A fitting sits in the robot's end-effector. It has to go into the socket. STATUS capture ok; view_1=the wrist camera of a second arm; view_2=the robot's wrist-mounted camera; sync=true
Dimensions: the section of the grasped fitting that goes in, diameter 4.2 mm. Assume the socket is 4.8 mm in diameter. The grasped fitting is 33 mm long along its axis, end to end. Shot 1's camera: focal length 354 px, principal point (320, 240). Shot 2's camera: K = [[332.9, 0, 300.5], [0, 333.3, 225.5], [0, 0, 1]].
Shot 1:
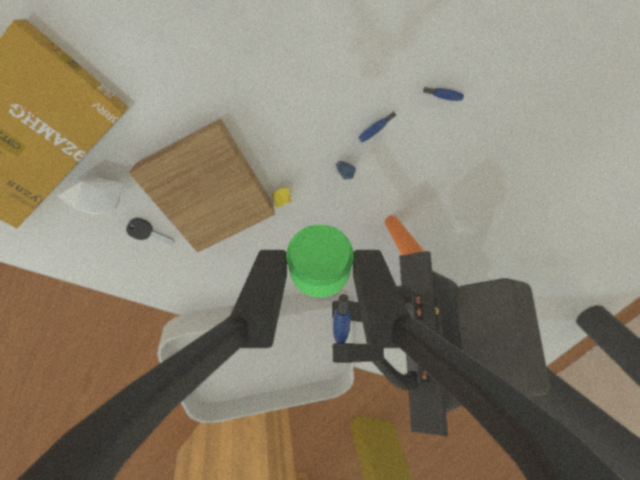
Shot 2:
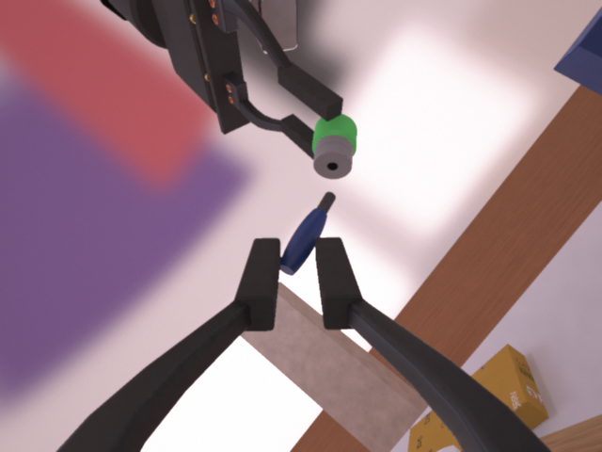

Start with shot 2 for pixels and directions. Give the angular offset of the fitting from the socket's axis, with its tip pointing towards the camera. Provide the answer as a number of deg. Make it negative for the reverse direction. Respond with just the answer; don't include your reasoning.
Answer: 0

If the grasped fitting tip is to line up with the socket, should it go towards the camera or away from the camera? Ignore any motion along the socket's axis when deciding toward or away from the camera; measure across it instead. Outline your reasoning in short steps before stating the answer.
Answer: Shot 2: tip at (330, 195), socket at (332, 166)
Shot 1: tip at (343, 298), socket at (320, 279)
Let g be the gap along the axis, d the offset away from shot 2's camera, and s the offset to the right in shot 2
s ≈ 0.4 mm
In shot 2 it looks 10.2 mm out along the axis: 0.7 g + 0.71 d = 10.2
In shot 1 it looks 9.7 mm across the axis (right is positive): -1.0 d + 0.01 s = 9.7
Solving: g = 24.4 mm, d = -9.7 mm
Final answer: Away

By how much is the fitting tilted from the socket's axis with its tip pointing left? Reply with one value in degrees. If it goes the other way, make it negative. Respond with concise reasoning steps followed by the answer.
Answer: Tip at (330, 195)
30 mm back along its center line: (291, 262)
If it were straight, that would be at (324, 271)
The difference has a component of 33.6 px left
At about 3.26 px/mm, that's 33.6 / 3.26 = 10.3 mm
Its rear end leans asin(10.3 / 30) = 20° that way, so its tip points right
Final answer: -20

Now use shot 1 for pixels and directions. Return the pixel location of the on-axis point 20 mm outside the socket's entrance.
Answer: (320, 295)

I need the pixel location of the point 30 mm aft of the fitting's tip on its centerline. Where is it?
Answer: (340, 335)

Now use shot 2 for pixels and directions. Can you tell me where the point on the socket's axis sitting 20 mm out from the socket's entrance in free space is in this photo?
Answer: (329, 203)

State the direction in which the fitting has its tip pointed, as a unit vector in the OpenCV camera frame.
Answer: [0.45, -0.73, 0.51]

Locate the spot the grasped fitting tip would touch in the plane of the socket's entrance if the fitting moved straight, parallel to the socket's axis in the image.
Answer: (335, 148)

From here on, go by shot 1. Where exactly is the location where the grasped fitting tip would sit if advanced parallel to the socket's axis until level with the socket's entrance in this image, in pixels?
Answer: (347, 278)

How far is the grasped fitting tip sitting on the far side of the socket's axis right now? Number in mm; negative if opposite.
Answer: 1.4

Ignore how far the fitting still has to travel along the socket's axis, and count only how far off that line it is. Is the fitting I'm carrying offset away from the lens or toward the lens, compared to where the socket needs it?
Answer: It's offset away from the lens.
